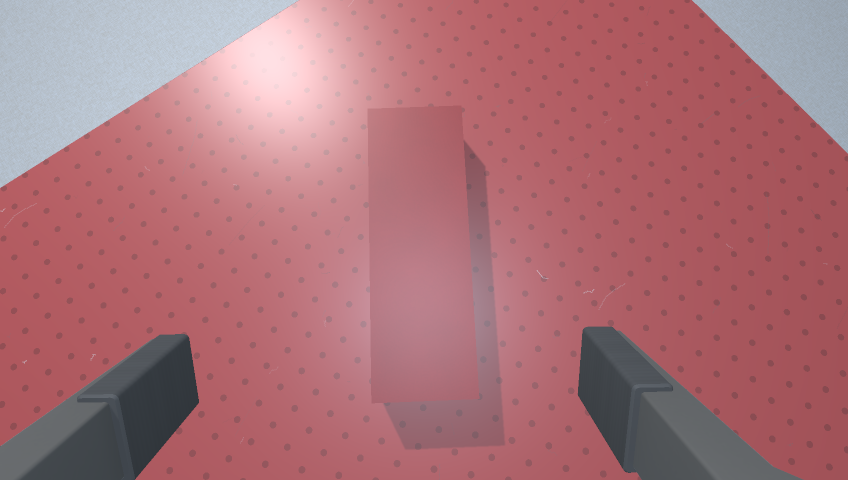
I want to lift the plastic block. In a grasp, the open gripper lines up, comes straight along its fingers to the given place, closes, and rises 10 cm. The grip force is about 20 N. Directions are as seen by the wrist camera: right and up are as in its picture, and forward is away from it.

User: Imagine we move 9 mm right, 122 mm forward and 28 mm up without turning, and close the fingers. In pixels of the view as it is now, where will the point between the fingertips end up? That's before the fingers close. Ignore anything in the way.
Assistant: (421, 251)

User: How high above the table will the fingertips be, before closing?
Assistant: 22 mm

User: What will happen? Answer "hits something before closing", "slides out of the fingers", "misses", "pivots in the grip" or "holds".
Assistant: holds
